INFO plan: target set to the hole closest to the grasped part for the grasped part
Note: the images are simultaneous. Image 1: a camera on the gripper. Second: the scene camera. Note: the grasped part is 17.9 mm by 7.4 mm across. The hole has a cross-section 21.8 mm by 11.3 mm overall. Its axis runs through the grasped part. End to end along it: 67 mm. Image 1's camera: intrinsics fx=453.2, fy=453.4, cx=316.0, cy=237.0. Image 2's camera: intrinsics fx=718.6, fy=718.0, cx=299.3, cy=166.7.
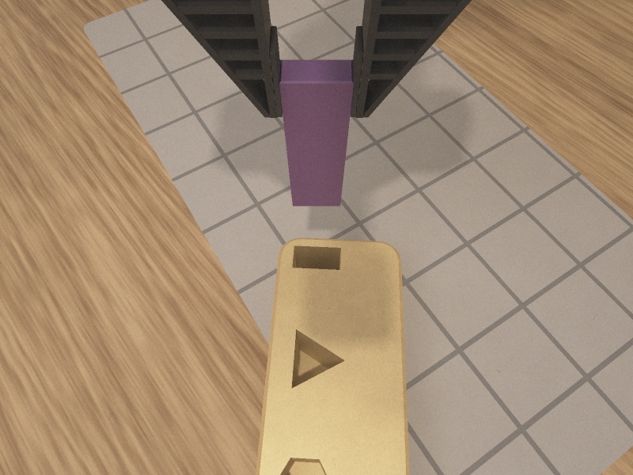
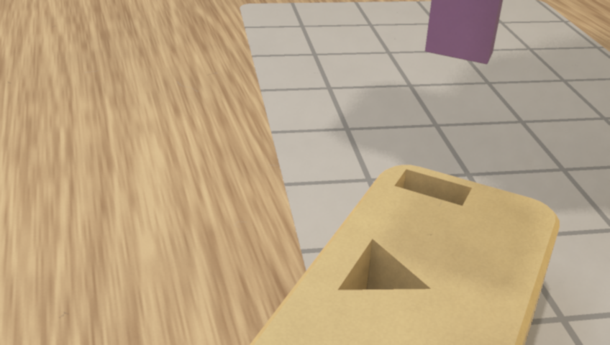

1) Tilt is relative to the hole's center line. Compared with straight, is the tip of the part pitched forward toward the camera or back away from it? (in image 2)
The tip is pitched back away from the camera.
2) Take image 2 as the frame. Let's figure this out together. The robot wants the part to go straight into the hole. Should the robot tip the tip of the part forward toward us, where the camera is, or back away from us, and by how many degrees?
Forward toward us, 6 degrees.
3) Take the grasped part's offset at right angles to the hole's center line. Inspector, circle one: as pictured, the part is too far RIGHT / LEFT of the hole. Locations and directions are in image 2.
Right
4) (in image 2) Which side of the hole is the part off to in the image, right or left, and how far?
Right, 1 mm
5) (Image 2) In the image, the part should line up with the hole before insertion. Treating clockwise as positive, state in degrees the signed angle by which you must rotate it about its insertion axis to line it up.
+3°
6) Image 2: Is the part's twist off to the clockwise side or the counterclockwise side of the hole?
counterclockwise
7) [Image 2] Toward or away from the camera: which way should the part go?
Toward the camera
